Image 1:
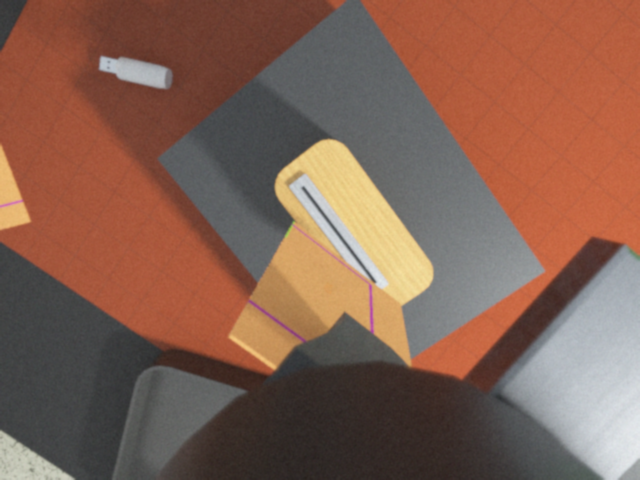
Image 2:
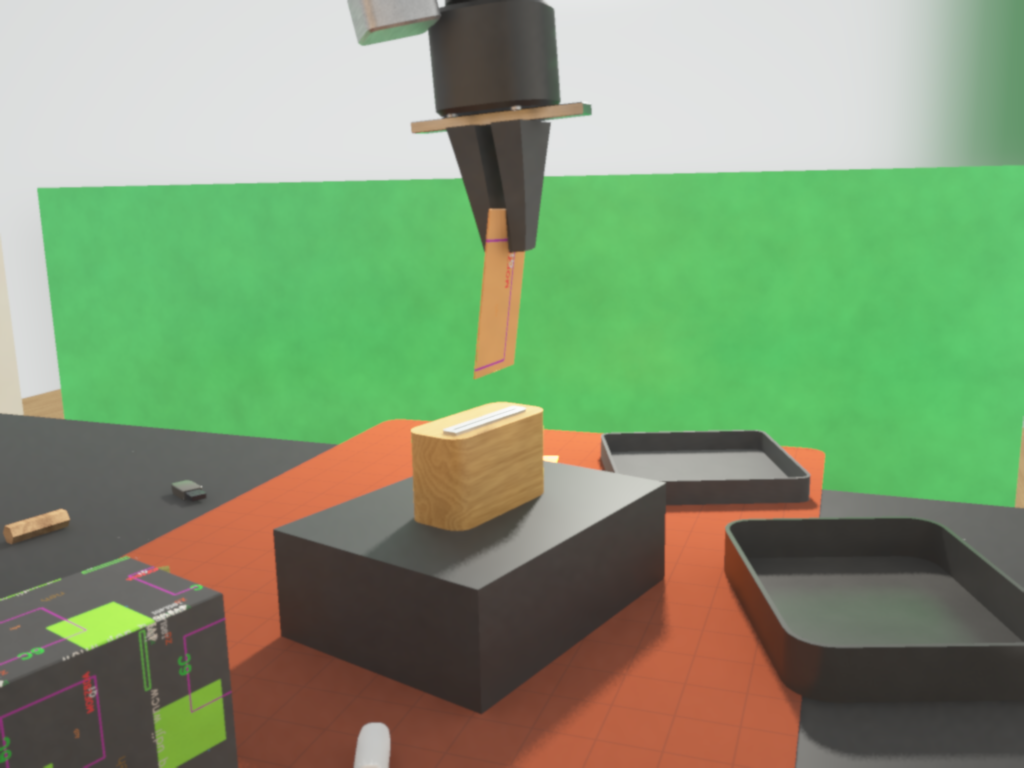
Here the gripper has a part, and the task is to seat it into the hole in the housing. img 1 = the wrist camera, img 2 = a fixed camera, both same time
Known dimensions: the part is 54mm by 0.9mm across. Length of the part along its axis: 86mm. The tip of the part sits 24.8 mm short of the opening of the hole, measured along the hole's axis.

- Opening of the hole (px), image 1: (339, 236)
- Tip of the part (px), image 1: (347, 263)
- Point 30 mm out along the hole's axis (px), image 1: (338, 251)
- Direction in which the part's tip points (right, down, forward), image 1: [0.08, -0.31, 0.95]
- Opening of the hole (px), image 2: (486, 418)
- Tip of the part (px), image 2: (494, 371)
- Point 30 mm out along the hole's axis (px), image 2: (484, 363)
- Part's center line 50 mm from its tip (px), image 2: (503, 278)
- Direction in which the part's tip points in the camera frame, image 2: [-0.10, 0.97, 0.21]
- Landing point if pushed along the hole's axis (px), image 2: (495, 416)
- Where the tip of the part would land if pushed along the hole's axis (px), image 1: (347, 249)

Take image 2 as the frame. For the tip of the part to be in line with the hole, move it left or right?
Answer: Left

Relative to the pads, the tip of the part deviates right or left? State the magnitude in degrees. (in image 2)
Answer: Left, 10 degrees

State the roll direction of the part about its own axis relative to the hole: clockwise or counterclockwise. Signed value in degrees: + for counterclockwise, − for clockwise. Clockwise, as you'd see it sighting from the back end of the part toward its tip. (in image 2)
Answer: 14

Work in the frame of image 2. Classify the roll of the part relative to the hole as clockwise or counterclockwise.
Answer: Counterclockwise

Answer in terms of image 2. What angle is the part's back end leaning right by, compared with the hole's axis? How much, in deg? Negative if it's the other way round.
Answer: 7

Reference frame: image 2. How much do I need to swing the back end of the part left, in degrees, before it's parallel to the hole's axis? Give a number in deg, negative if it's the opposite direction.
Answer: 7

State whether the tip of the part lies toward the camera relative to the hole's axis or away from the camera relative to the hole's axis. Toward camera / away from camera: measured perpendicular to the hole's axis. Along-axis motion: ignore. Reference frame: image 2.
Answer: Away

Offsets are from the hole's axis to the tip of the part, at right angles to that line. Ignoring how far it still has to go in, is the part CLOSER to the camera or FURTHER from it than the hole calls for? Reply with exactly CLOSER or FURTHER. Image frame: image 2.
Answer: FURTHER
